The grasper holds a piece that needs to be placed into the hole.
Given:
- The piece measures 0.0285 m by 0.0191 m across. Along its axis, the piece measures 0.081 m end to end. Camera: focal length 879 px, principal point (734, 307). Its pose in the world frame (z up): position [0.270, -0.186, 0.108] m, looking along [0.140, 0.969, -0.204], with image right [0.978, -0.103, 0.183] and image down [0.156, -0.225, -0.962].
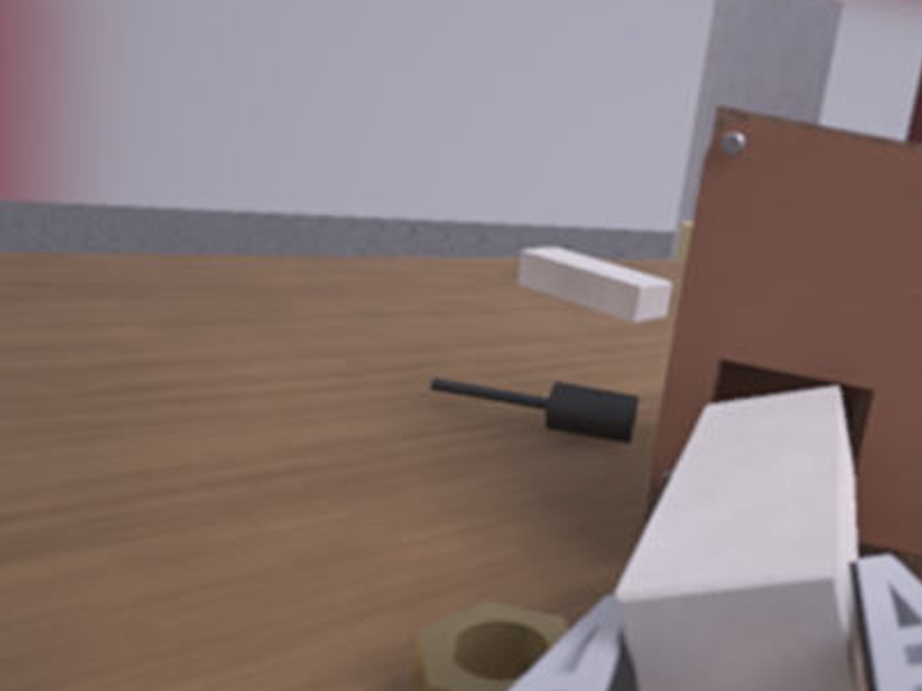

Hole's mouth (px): (785, 428)
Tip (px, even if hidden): (780, 437)
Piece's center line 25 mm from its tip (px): (771, 481)
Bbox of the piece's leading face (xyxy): [711, 389, 849, 483]
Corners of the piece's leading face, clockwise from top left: (711, 407), (835, 389), (849, 467), (726, 483)
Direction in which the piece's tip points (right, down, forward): [0.11, -0.19, 0.98]
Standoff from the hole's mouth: 7.0 mm
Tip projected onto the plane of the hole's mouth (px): (780, 426)
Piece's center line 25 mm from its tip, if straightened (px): (776, 482)
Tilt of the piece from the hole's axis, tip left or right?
Right
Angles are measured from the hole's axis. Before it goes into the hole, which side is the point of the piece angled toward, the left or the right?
It's angled toward the right.
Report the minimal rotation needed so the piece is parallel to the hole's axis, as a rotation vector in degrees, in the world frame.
[0, 0, 2]
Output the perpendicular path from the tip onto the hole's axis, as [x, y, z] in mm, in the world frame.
[1.1, -0.2, -0.1]
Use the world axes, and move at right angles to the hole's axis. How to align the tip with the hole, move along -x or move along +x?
+x
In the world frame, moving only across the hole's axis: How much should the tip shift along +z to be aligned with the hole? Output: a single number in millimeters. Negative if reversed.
-0.1
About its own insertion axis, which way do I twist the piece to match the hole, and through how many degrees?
Clockwise, through 21 degrees.
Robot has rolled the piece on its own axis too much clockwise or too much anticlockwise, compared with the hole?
anticlockwise
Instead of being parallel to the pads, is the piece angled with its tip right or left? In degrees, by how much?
3 degrees right
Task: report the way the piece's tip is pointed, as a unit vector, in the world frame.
[0.22, 0.98, 0.00]
